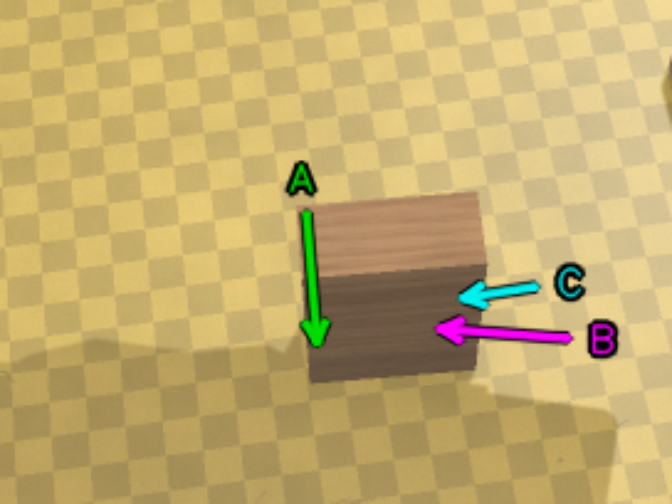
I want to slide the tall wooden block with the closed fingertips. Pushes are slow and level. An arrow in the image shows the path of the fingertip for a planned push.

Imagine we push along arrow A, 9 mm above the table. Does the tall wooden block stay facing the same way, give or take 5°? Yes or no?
No
